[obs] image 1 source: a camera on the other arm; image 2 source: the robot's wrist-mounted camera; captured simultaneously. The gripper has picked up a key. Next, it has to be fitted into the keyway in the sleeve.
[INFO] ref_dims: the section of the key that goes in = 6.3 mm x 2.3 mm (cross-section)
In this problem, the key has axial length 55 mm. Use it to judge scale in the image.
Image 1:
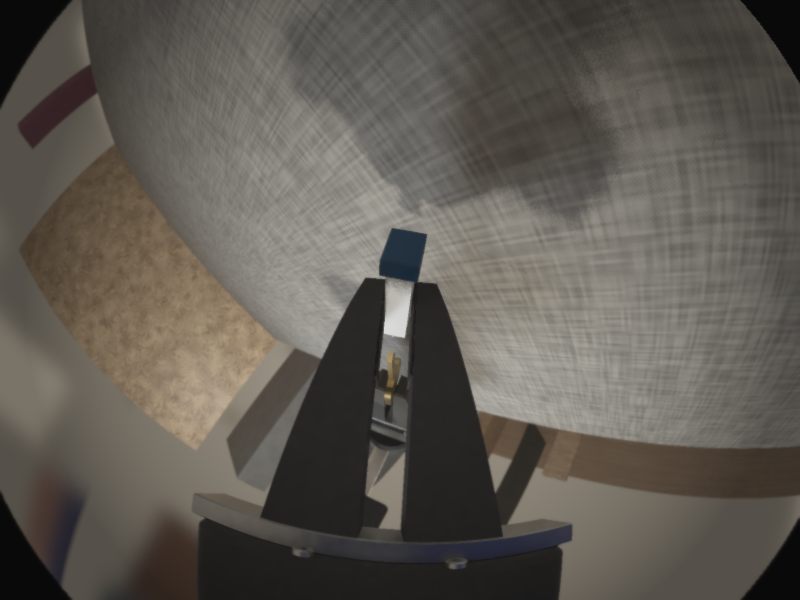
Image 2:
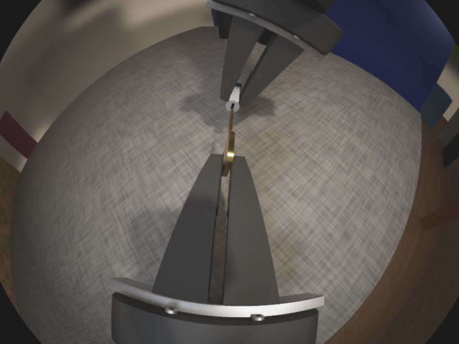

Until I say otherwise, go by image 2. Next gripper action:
Swing the key's back end 6° closer to the camera, pivoting on its leading end. Turn it 2° clockwise, as seen from its back end. Shift the key 5.5 mm farther from the camera. Then slide it straight in.
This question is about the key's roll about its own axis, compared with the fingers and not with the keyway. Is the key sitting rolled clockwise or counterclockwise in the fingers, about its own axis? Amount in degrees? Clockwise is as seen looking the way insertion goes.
clockwise, 7°
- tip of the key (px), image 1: [390, 352]
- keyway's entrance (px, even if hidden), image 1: [397, 323]
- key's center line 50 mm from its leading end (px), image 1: [393, 384]
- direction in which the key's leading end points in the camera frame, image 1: [0.02, -0.55, -0.84]
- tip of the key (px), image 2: [231, 109]
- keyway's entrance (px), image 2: [232, 106]
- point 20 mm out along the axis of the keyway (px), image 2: [230, 119]
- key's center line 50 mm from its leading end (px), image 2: [227, 163]
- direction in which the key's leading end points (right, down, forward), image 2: [0.05, -0.87, 0.48]
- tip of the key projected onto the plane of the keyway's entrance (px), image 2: [233, 101]
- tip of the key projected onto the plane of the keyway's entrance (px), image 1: [392, 334]
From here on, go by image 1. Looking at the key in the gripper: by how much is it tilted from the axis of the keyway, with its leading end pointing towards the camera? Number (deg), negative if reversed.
6
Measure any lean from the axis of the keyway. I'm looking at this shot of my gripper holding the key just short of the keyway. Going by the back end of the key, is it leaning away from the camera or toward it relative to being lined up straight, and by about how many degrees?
Away from the camera, 6°
